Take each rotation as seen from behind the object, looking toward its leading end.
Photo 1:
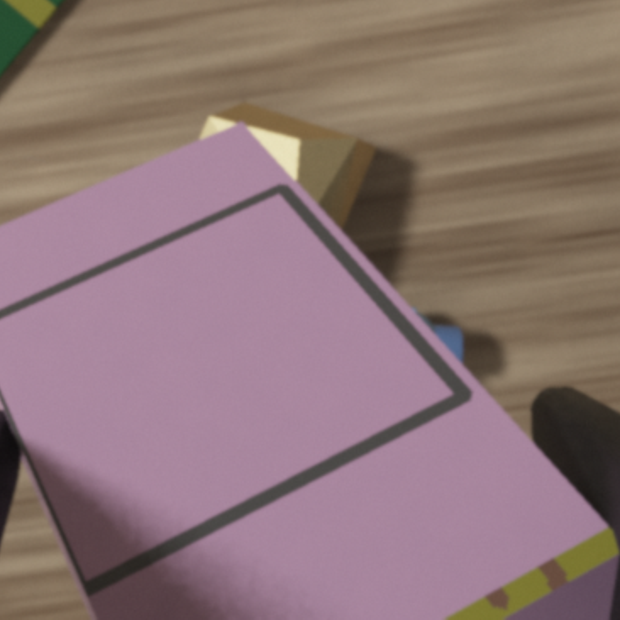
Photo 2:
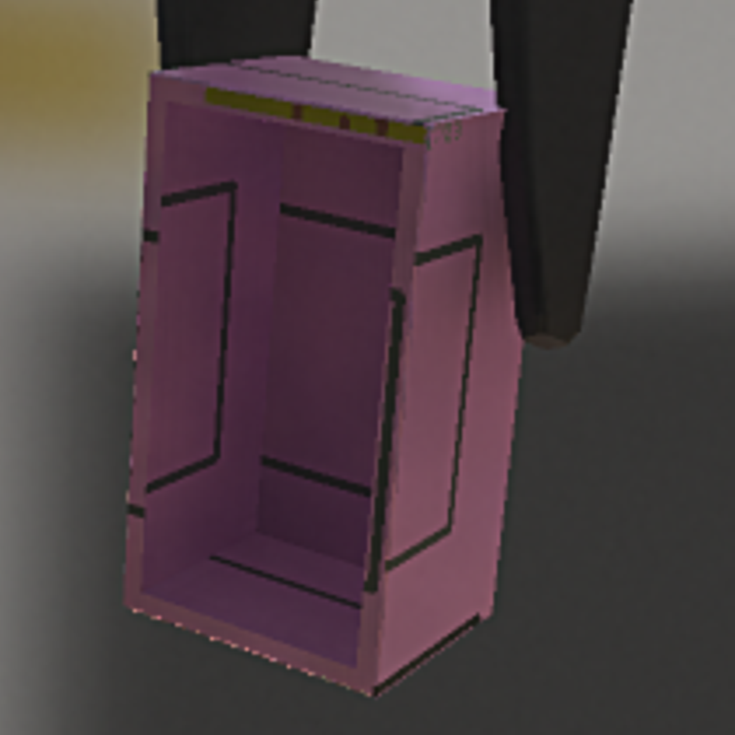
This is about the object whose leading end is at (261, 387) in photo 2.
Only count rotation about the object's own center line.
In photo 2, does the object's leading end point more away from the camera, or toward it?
Toward

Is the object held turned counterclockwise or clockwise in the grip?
Counterclockwise
